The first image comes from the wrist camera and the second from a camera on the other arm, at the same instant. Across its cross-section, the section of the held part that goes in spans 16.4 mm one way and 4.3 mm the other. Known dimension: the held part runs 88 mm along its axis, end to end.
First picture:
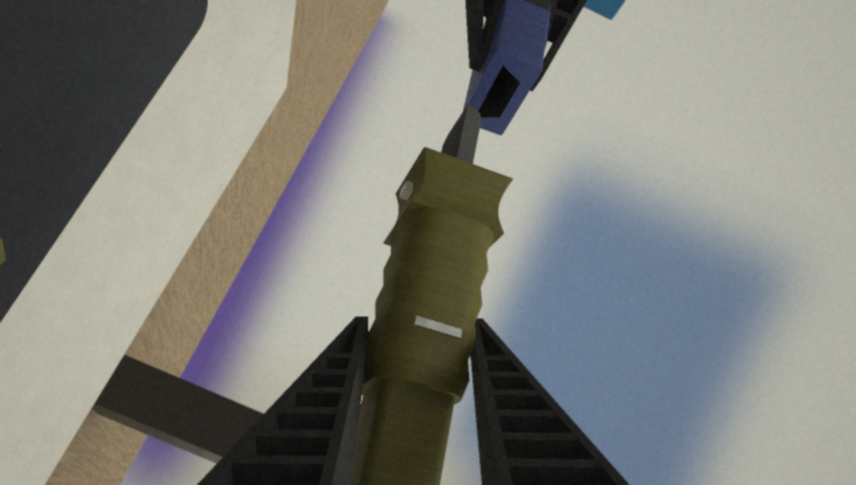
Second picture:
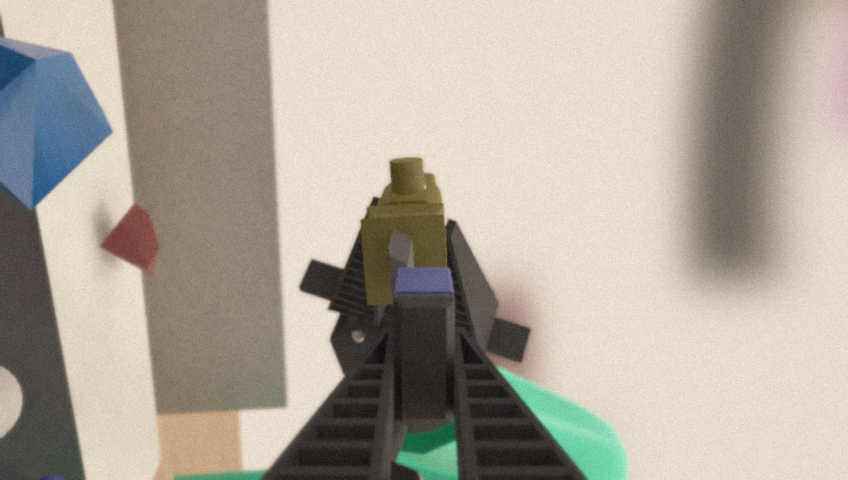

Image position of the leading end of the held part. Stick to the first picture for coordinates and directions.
[464, 121]
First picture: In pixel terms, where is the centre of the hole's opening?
[498, 96]
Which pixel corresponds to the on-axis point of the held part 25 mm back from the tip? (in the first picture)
[445, 214]
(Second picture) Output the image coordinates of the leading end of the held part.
[400, 285]
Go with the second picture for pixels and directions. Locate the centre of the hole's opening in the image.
[423, 322]
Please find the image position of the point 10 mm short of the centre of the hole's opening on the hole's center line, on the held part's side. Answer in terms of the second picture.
[423, 308]
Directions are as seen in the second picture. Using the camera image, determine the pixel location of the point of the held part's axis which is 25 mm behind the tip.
[406, 252]
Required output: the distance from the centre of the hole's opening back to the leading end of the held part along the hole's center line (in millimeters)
4.4
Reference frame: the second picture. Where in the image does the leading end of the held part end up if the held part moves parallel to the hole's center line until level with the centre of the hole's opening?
[399, 291]
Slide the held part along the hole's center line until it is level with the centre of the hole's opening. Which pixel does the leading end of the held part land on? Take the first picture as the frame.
[468, 107]
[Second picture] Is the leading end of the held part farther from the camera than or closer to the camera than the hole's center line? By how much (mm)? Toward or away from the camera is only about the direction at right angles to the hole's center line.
6.4 mm closer
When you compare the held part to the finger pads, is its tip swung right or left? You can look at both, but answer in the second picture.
right
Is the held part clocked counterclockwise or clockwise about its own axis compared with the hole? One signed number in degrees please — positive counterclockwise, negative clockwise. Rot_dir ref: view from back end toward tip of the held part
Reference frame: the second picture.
-3.2
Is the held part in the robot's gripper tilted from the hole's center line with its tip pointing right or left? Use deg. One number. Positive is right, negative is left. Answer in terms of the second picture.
-1.3
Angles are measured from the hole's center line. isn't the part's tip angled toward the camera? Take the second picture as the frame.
no
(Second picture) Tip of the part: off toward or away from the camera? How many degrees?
Away, 5.2°
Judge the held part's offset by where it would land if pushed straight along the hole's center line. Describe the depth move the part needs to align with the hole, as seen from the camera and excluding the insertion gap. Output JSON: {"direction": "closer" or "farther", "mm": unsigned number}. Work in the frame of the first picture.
{"direction": "closer", "mm": 5.5}
